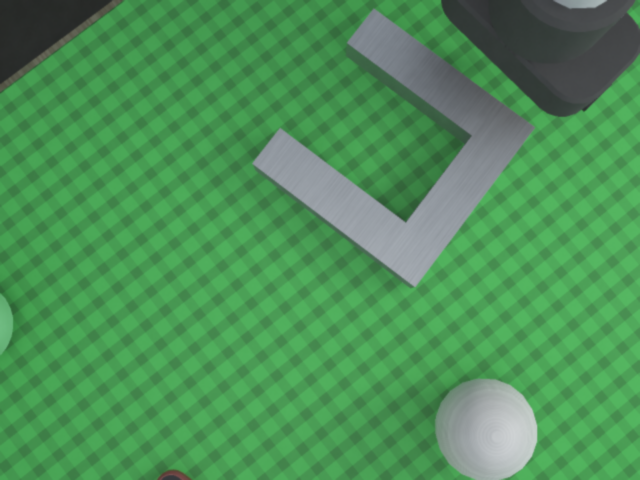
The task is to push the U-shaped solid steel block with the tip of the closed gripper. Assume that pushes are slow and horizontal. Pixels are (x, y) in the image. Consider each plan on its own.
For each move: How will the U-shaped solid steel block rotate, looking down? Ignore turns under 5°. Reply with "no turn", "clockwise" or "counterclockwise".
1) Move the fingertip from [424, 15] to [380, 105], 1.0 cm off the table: counterclockwise
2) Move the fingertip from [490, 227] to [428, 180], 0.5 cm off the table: no turn
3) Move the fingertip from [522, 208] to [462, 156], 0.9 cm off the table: counterclockwise
